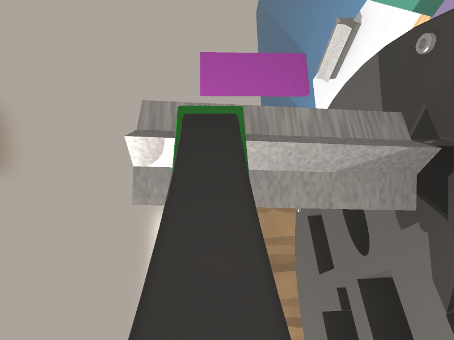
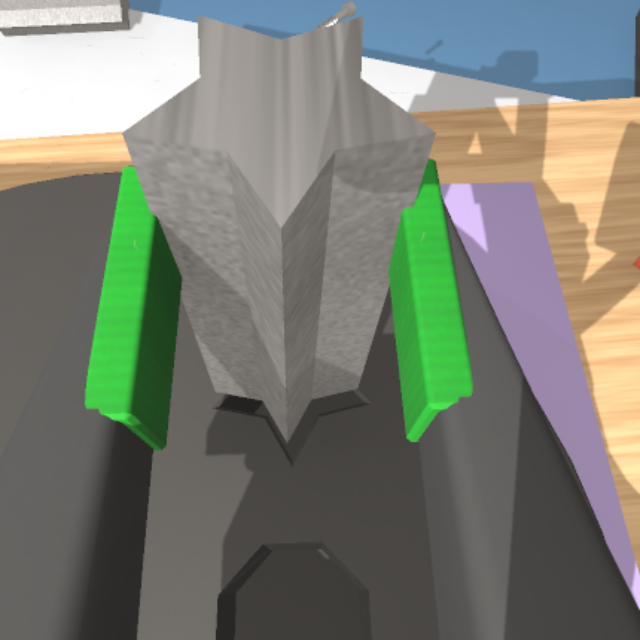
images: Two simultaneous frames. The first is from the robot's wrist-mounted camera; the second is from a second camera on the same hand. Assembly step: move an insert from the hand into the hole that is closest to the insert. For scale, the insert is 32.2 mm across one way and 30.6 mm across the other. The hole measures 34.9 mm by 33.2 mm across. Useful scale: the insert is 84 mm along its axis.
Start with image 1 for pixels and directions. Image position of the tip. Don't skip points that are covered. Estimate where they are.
(396, 163)
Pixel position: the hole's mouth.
(419, 163)
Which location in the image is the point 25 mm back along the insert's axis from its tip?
(324, 160)
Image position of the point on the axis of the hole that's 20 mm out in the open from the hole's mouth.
(361, 164)
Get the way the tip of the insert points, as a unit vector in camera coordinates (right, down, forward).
[1.00, 0.03, 0.07]
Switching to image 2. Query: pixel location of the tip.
(286, 367)
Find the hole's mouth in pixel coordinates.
(291, 380)
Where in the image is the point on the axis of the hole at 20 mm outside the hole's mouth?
(288, 351)
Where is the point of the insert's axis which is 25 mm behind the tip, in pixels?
(285, 323)
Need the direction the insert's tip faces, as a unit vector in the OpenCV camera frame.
[-0.04, 0.53, 0.85]
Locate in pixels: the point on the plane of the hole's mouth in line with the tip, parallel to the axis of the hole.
(288, 377)
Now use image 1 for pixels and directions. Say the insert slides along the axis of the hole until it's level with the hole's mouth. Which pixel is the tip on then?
(417, 163)
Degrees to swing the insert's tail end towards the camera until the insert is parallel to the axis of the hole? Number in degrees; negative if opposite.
-1
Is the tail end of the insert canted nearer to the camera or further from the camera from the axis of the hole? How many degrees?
Nearer, 1°
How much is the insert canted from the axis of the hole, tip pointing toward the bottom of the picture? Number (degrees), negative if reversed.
2
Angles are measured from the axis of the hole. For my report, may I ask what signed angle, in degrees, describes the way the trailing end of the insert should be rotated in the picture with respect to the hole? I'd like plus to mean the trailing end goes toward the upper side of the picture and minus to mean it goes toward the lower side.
-2°
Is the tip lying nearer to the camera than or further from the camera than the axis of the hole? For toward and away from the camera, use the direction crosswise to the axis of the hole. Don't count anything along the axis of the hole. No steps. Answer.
Further
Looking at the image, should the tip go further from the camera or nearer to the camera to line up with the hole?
Nearer
